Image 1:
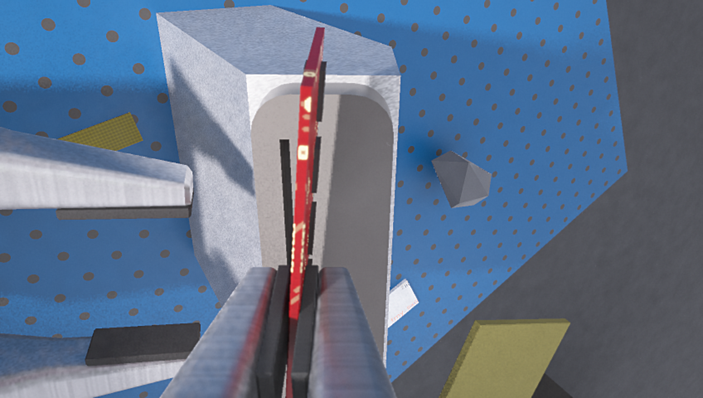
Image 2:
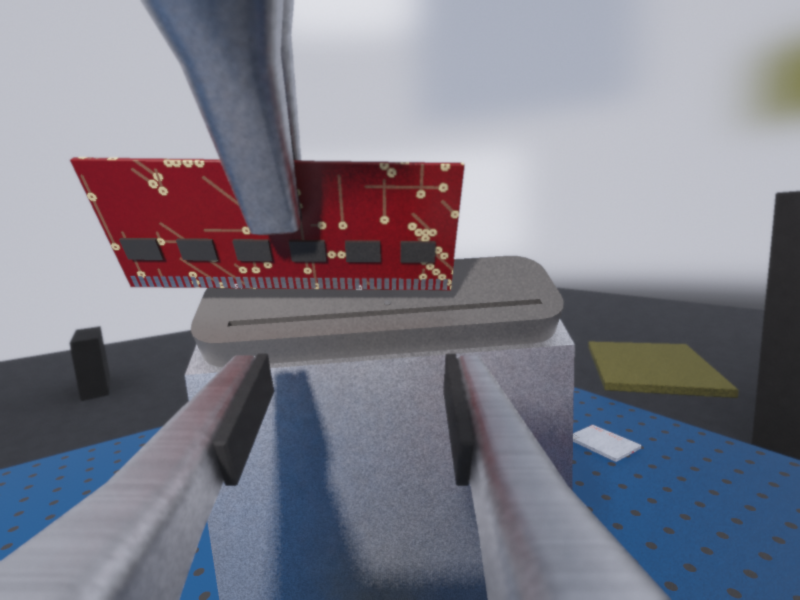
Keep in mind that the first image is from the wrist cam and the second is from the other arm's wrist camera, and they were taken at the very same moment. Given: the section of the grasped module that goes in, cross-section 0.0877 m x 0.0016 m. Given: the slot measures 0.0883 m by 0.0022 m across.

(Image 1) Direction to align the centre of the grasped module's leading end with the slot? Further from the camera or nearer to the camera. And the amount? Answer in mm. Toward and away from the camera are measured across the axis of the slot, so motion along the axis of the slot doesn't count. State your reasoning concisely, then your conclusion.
Image 1: leading end at (308, 225), slot at (293, 297)
Image 2: leading end at (292, 287), slot at (388, 312)
Let g be the gap along the axis, d the offset away from image 1's camera, and s the offset to the right in image 1
s ≈ 1.0 mm
In image 1 it looks -16.2 mm out along the axis: 0.63 g + 0.78 d = -16.2
In image 2 it looks 7.9 mm out along the axis: 0.75 g - 0.08 d + 0.65 s = 7.9
Solving: g = 6.9 mm, d = -26.3 mm
So: further, 26.3 mm
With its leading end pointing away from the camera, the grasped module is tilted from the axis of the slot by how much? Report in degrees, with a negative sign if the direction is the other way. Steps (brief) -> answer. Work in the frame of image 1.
If it were straight, the grasped module would be seen about 31° from end-on
It's seen about 33° from end-on
Its back end leans 33 - 31 = 2° further from the camera, so its leading end points nearer to the camera
So: -2
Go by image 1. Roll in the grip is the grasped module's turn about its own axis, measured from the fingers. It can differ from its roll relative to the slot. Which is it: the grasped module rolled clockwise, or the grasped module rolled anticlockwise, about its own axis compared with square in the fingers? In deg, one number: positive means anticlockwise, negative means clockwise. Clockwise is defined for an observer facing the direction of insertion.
-5
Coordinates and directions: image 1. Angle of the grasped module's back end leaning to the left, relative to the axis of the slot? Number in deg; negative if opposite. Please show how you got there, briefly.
Leading end at (308, 225)
30 mm back along its center line: (295, 317)
If it were straight, that would be at (295, 313)
The difference has a component of 0.9 px to the right
At about 5.68 px/mm, that's 0.9 / 5.68 = 0.2 mm
Its back end leans asin(0.2 / 30) = 0° that way
So: 0
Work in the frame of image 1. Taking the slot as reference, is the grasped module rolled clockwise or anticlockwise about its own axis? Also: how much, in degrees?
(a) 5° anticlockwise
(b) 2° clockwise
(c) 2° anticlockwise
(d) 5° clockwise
d
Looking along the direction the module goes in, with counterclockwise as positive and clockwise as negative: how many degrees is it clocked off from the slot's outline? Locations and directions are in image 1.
-5°
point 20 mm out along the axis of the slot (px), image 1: (284, 353)
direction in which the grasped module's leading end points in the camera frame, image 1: [0.00, -0.49, 0.87]
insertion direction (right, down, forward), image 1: [0.00, -0.47, 0.88]
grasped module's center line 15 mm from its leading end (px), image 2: (283, 240)
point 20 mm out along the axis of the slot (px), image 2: (385, 252)
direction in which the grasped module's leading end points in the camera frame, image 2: [-0.02, 0.77, 0.63]
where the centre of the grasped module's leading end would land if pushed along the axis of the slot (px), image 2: (296, 306)
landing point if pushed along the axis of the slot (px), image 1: (310, 210)
